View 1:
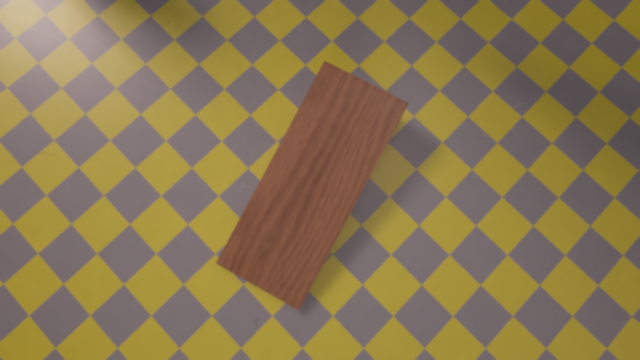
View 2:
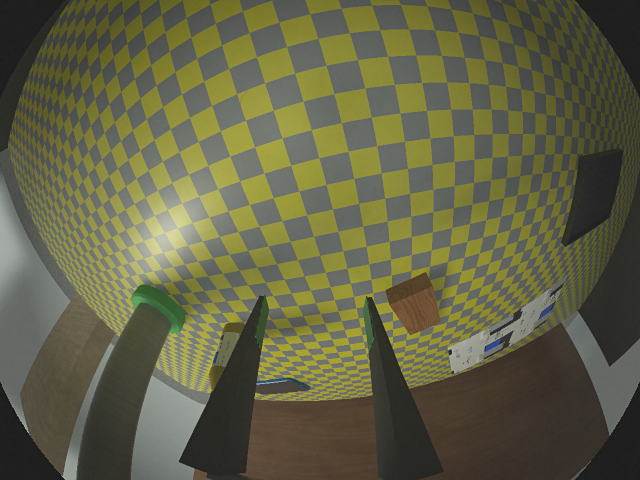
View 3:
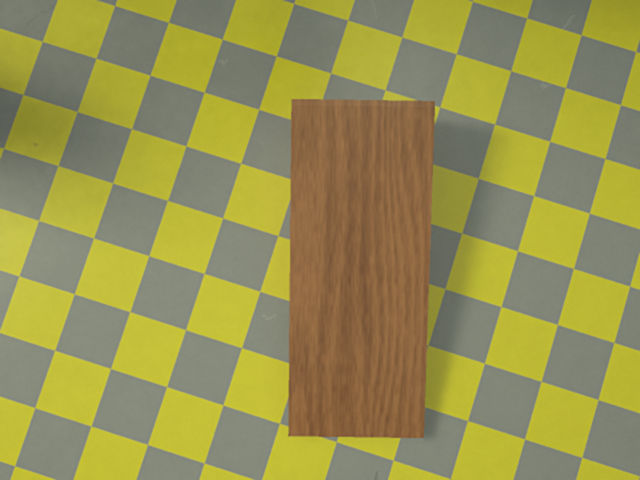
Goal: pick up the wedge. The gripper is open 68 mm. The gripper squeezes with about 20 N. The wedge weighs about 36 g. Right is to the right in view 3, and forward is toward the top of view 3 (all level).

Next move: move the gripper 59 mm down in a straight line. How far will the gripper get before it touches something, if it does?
About 55 mm
